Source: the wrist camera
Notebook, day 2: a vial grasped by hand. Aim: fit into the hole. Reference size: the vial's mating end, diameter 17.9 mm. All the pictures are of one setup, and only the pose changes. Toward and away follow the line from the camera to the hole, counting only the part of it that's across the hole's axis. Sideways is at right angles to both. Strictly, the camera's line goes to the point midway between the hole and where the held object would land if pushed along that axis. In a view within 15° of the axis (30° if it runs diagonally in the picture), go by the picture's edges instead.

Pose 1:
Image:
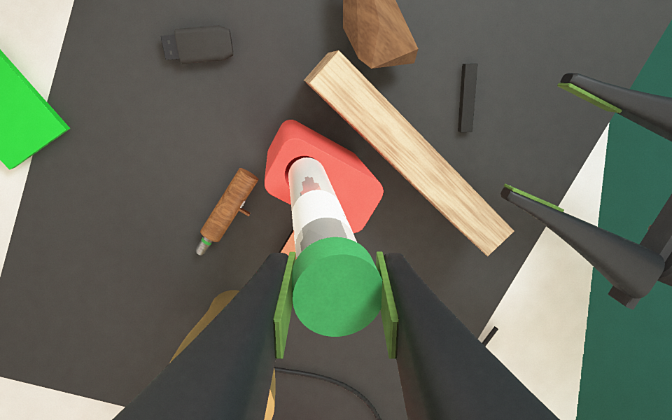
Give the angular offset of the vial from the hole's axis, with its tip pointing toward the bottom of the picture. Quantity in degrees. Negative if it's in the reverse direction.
0

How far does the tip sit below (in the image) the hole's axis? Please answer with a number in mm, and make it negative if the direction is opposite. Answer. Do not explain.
-4.5
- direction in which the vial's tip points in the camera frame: [-0.13, -0.32, 0.94]

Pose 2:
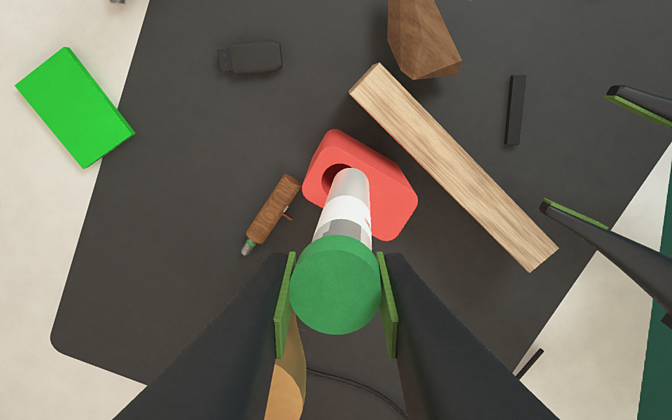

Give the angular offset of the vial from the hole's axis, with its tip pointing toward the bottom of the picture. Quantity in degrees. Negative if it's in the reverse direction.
2

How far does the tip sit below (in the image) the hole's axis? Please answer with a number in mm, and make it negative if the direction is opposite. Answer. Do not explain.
-4.2
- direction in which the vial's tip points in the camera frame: [0.06, -0.27, 0.96]

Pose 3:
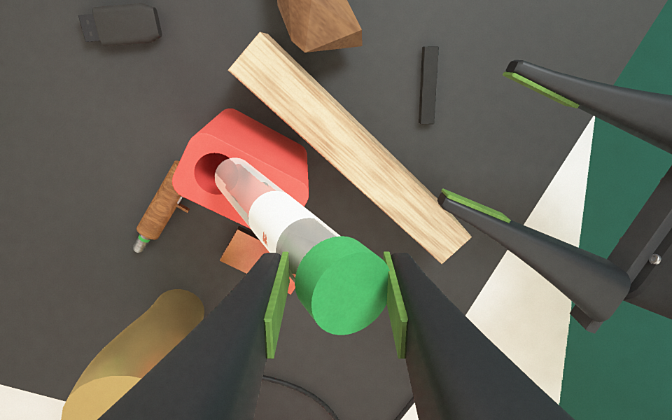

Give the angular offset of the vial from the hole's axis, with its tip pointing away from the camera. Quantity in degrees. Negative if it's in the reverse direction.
13

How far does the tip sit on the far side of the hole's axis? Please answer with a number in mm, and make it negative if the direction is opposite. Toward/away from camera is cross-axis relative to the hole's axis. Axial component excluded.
-4.9
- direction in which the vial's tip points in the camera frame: [-0.44, -0.30, 0.85]

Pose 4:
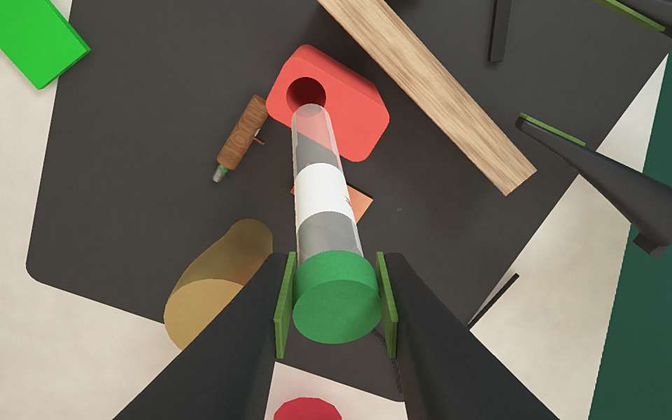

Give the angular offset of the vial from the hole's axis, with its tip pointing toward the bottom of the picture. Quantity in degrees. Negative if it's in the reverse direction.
-8

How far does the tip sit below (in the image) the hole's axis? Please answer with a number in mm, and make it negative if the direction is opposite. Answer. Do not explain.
5.4
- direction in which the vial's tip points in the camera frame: [-0.10, -0.55, 0.83]

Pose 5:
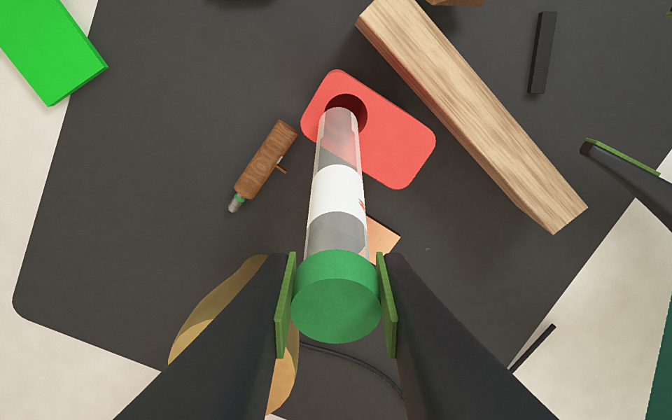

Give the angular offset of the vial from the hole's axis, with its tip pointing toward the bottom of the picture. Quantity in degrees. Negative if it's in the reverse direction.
-14

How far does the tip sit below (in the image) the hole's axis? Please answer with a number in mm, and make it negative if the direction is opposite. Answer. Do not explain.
3.6
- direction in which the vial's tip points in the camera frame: [0.01, -0.54, 0.84]

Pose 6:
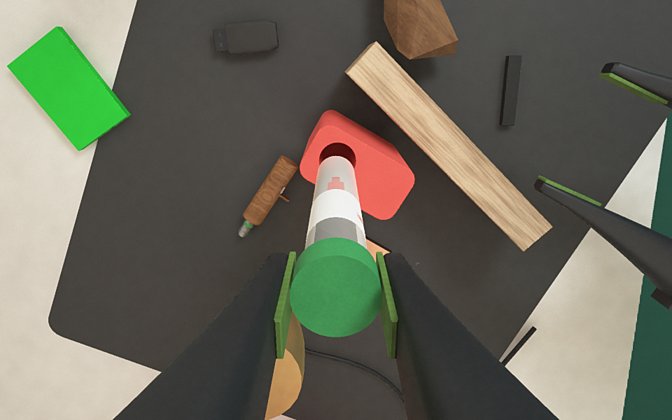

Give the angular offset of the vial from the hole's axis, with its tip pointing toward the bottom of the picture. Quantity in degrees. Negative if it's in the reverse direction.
0

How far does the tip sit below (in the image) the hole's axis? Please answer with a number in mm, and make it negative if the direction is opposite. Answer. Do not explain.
-0.3
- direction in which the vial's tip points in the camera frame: [0.00, -0.32, 0.95]

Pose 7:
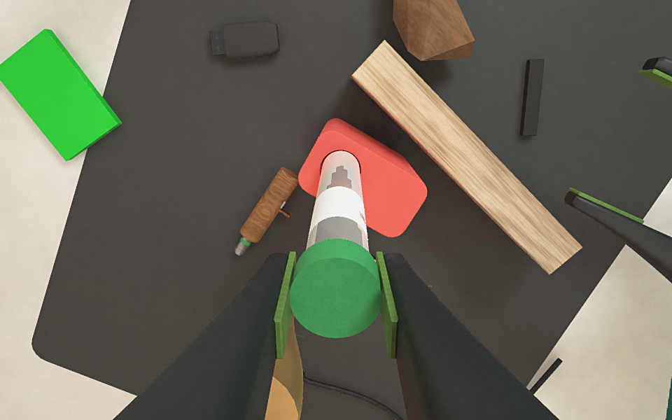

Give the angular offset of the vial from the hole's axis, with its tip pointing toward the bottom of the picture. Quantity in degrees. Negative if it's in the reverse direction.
-4

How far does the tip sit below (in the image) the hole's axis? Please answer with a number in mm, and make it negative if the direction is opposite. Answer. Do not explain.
-1.8
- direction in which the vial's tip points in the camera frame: [0.02, -0.35, 0.94]

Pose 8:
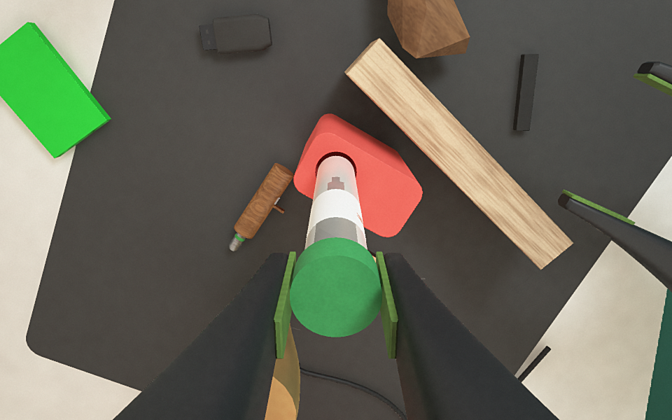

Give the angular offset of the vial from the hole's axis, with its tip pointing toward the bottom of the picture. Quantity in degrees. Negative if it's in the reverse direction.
0

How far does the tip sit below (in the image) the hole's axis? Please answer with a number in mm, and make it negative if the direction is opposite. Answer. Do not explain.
0.0
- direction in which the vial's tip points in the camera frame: [0.00, -0.32, 0.95]
